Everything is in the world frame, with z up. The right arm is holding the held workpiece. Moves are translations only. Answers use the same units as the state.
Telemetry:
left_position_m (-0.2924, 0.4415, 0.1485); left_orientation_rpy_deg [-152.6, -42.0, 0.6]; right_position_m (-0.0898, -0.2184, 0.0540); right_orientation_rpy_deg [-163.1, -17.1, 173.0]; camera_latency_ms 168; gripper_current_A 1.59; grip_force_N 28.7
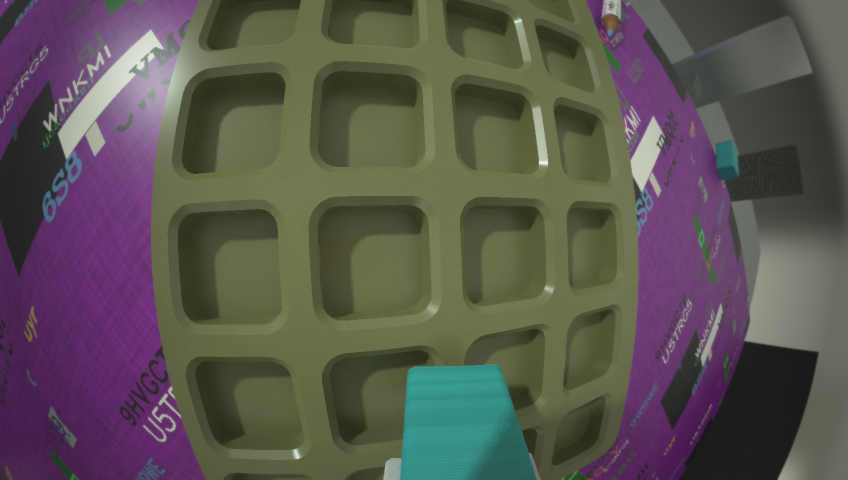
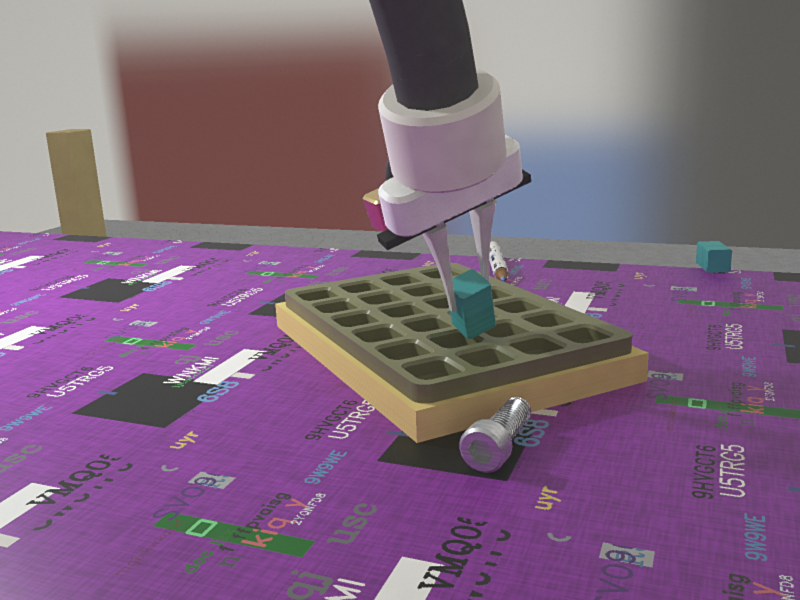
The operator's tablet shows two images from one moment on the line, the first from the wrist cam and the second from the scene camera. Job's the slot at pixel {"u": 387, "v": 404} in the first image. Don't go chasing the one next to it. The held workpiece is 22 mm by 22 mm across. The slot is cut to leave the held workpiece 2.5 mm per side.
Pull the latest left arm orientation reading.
[-152.6, -42.0, 0.6]
